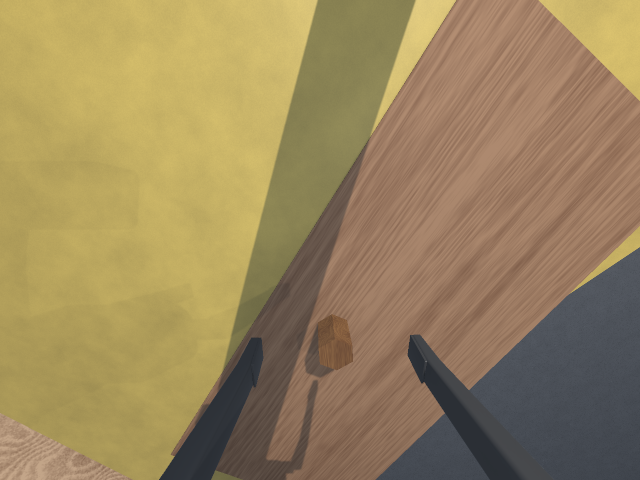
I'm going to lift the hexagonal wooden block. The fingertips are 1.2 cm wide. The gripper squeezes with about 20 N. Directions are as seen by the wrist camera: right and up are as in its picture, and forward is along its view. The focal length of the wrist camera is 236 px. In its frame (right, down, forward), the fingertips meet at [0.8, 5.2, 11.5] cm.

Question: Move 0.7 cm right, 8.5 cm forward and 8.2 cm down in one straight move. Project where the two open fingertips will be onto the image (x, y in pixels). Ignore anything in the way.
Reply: [295, 399] and [379, 397]

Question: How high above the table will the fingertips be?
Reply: 6.6 cm

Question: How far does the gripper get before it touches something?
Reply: All the way

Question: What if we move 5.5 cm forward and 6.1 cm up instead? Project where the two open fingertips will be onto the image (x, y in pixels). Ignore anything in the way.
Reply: [281, 227] and [379, 226]

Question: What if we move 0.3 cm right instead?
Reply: [268, 347] and [414, 345]
